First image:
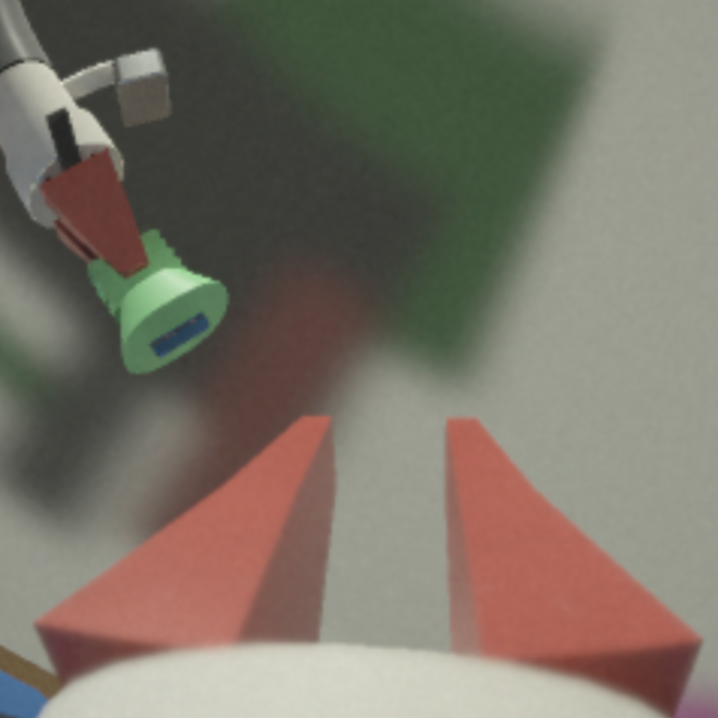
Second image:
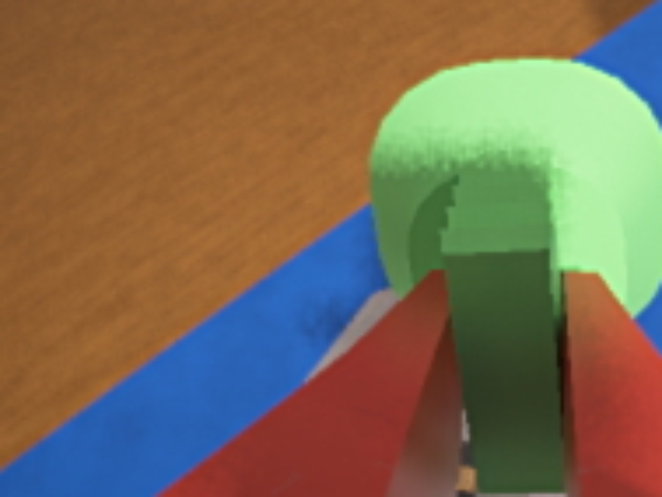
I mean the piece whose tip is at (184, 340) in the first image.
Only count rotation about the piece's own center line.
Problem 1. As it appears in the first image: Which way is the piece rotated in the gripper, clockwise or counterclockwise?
clockwise

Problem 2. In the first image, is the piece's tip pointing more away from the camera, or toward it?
toward

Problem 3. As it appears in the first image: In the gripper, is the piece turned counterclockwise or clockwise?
clockwise

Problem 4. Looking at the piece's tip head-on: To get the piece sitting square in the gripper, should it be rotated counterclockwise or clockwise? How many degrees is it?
counterclockwise, 4°
